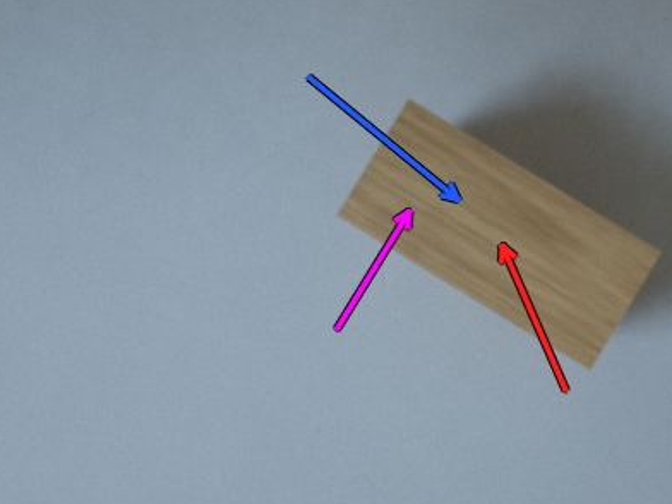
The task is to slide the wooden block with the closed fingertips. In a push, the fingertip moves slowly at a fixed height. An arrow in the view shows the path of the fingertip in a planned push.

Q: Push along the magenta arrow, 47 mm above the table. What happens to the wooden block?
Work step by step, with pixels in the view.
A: The push goes from [337, 328] to [409, 211].
In the view, it goes mostly up.
The center of mass is at [498, 237].
The push's line passes left of the center of mass.
Pushing up, left of the center of mass, turns it clockwise.
Answer: It slides, and turns clockwise by about 20° (seen from above).
